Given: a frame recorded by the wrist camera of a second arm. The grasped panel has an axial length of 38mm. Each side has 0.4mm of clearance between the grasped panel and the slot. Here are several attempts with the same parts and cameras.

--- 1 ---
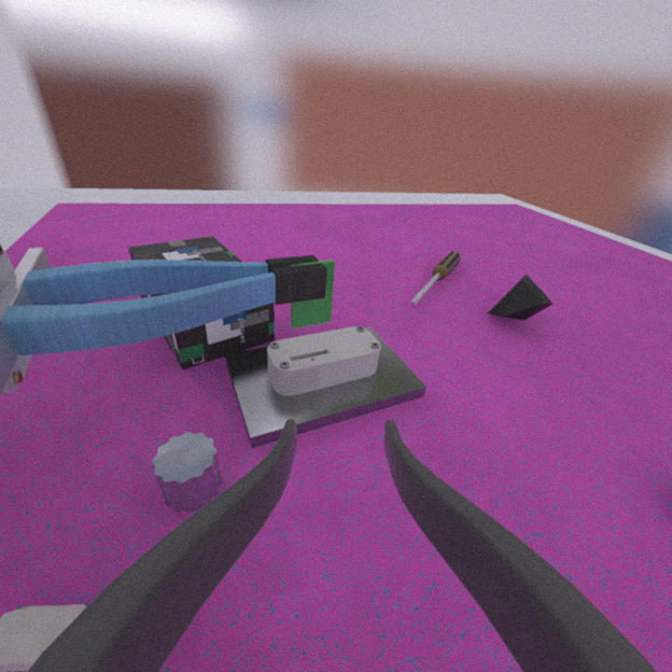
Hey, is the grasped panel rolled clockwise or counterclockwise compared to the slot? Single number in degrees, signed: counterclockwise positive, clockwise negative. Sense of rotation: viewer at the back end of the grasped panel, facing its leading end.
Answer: 0

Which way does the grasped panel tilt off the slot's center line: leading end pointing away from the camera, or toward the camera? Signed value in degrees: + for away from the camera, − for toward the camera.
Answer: 2

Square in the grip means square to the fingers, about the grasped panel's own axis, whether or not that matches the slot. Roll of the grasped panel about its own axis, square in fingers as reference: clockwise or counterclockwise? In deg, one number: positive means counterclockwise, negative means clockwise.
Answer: 0

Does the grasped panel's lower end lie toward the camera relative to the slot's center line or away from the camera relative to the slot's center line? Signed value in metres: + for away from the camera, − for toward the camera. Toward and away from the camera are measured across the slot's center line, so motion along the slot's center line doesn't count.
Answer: -0.0001
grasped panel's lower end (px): (311, 324)
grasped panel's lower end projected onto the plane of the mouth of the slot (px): (309, 354)
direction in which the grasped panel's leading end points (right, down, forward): [-0.06, 0.80, 0.59]

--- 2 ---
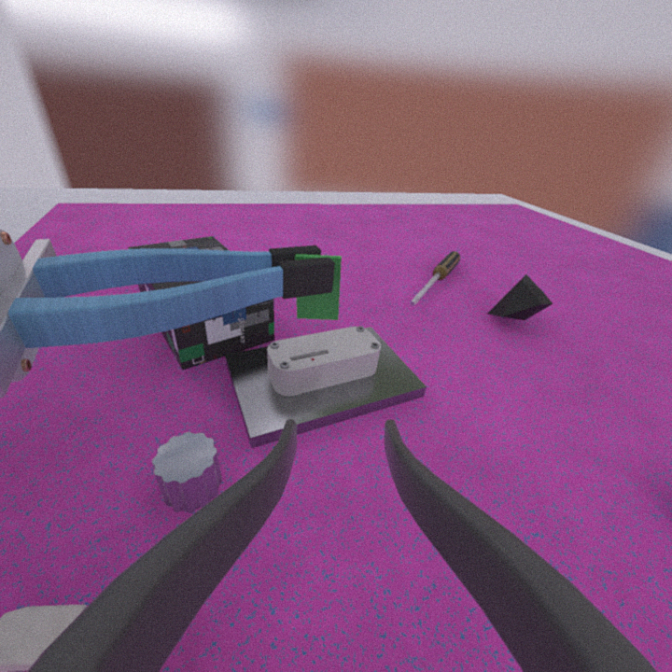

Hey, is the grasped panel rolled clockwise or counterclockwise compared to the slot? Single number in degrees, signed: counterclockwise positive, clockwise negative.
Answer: -25

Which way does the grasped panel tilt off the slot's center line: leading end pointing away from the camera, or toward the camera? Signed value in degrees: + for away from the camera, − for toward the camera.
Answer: 1

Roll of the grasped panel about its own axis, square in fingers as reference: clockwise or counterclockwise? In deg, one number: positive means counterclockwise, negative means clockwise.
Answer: -25

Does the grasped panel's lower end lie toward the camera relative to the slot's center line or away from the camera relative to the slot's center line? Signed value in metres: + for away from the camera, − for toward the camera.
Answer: 0.0015
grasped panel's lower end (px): (317, 318)
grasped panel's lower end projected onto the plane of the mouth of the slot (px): (315, 353)
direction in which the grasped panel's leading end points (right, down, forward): [-0.04, 0.81, 0.58]

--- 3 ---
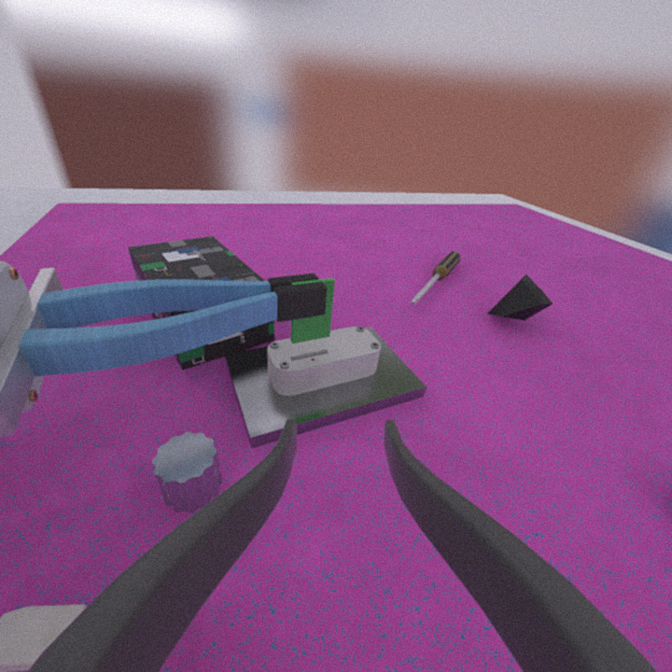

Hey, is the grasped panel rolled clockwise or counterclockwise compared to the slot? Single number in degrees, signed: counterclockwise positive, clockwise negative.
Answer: 0

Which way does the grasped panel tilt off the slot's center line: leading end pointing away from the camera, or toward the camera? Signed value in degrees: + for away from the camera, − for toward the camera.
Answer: 0

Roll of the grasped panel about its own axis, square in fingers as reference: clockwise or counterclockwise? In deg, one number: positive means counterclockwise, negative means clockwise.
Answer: 0

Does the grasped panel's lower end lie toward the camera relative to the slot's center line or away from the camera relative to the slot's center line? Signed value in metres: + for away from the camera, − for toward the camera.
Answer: 0.0000
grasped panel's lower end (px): (310, 339)
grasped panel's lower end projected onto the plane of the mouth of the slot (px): (309, 354)
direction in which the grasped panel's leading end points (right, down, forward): [-0.09, 0.82, 0.57]

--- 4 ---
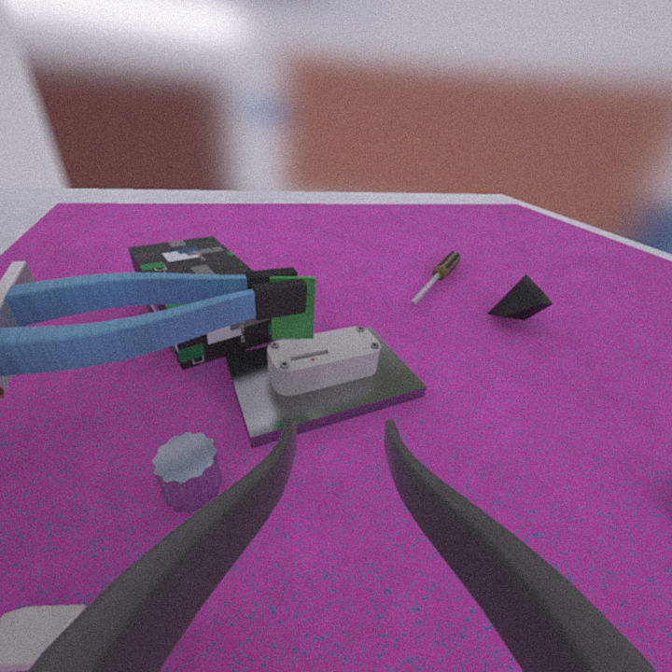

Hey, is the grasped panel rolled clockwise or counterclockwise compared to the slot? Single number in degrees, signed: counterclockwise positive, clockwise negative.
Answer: -16

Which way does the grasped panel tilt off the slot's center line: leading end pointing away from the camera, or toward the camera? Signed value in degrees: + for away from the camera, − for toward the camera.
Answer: -3

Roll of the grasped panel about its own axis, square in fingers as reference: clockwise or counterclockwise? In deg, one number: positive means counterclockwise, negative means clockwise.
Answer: -16

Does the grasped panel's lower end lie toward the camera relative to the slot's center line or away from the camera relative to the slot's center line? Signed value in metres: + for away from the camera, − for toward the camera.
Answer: -0.0031
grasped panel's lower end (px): (292, 338)
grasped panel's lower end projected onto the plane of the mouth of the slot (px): (292, 357)
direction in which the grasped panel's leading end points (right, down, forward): [-0.07, 0.85, 0.53]

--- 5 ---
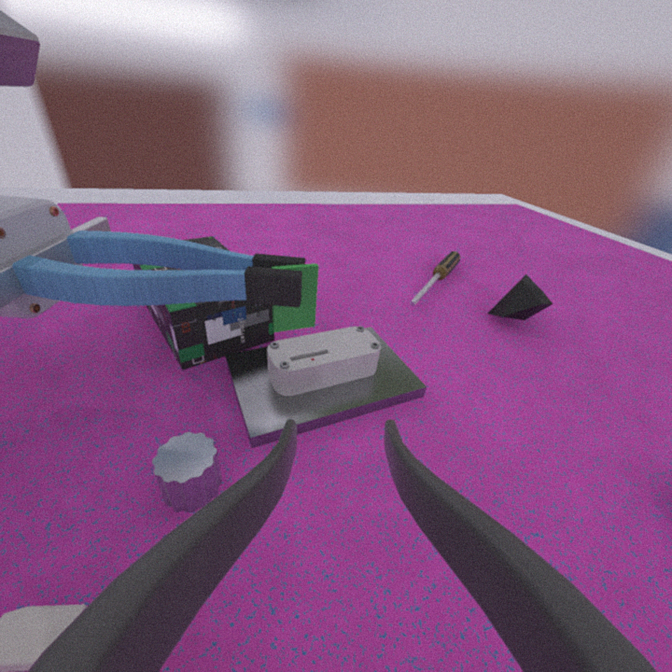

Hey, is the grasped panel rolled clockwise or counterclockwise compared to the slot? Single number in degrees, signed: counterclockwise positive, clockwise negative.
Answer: -3

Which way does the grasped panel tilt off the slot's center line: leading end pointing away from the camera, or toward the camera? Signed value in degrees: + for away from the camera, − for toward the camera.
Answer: 0

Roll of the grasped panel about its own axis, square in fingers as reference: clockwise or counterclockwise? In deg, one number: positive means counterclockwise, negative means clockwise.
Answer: 23

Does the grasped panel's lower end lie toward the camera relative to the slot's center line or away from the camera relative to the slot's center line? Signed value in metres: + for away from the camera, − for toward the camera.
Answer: -0.0042
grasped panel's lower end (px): (294, 328)
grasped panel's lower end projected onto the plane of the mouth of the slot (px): (293, 358)
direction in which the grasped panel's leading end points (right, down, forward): [-0.09, 0.82, 0.57]

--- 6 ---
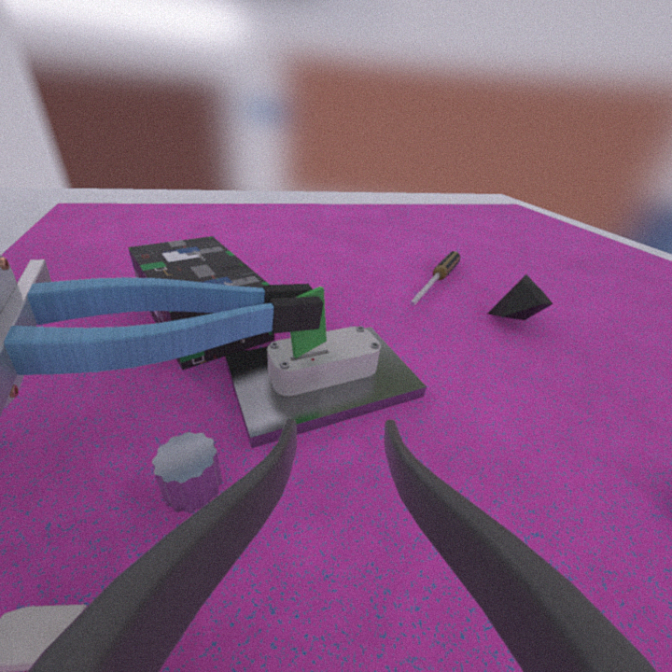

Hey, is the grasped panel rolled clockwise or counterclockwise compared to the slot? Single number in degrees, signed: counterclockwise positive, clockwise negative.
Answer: 18

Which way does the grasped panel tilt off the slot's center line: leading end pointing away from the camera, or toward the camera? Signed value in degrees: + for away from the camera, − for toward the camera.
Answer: 2

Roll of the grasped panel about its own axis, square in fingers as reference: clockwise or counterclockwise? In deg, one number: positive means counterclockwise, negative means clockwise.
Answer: 18

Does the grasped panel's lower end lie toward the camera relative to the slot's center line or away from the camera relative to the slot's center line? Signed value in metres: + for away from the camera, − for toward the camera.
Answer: -0.0002
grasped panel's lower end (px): (310, 348)
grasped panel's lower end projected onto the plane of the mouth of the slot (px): (310, 354)
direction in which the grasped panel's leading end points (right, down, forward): [0.02, 0.80, 0.59]

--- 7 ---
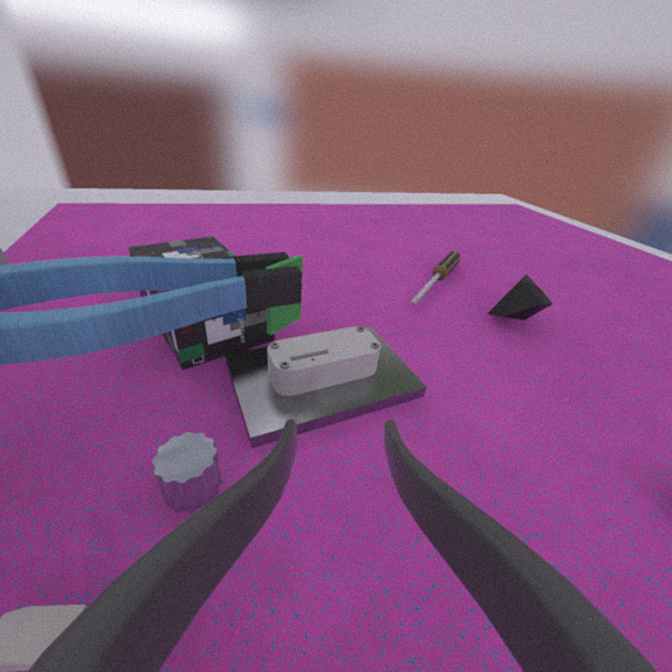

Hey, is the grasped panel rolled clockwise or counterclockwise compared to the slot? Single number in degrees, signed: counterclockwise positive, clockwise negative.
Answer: 28

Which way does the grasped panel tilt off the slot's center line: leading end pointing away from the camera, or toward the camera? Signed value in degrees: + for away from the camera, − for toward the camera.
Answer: 0

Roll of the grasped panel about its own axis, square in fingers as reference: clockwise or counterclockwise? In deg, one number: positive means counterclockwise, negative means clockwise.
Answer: 28

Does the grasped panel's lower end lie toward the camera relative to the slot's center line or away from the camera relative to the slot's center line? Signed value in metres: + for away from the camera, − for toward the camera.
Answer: -0.0057
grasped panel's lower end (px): (284, 325)
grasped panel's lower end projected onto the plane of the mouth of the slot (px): (284, 360)
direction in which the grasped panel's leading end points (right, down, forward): [-0.09, 0.82, 0.57]

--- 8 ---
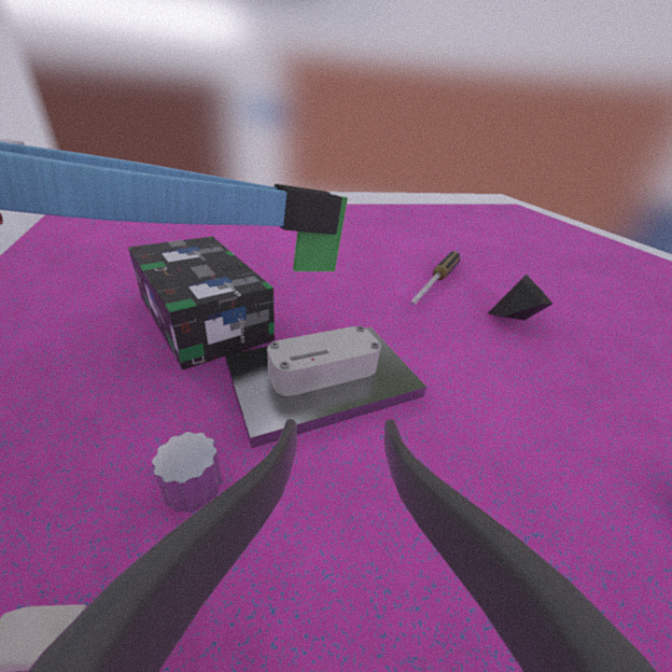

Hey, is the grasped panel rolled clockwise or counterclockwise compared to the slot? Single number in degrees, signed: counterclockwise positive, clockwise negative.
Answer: 6

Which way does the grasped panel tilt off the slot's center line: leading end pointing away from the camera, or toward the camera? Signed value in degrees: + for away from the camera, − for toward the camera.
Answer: -8

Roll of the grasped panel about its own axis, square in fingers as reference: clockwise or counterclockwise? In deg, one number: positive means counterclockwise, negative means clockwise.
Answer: 6

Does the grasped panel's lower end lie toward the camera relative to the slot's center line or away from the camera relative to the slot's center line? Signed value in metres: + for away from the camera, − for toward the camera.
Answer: 0.0001
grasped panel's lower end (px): (314, 270)
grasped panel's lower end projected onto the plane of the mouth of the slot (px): (309, 354)
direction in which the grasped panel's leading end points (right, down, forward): [-0.17, 0.88, 0.44]
